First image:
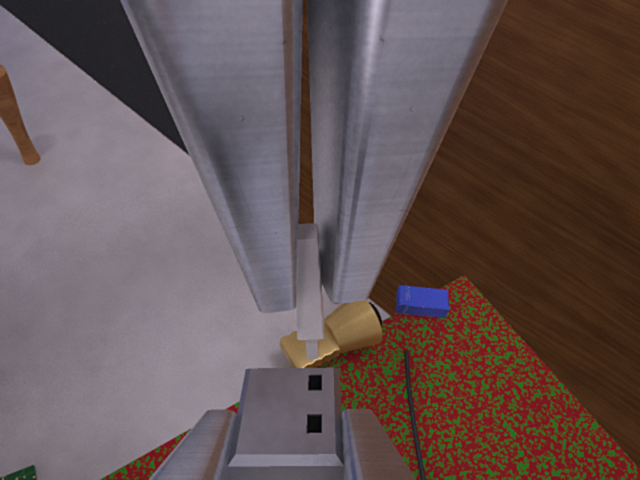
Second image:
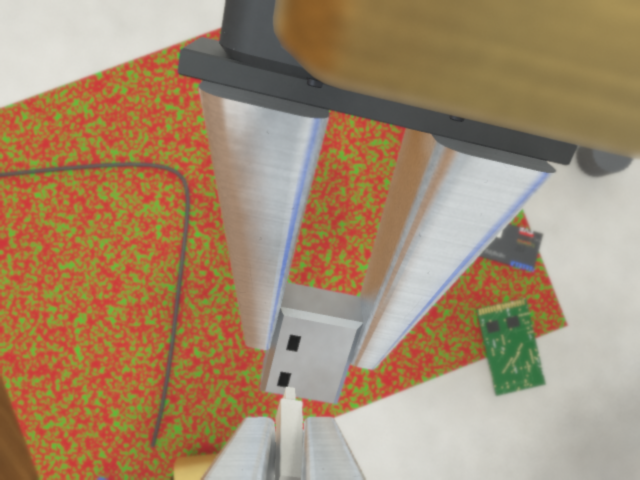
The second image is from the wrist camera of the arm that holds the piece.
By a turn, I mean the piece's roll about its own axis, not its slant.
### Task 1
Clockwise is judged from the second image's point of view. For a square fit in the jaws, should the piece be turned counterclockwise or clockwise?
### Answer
counterclockwise

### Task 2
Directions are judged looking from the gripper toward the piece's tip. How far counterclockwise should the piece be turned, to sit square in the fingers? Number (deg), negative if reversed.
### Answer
14

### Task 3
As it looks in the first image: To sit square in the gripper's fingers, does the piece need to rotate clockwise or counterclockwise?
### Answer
counterclockwise
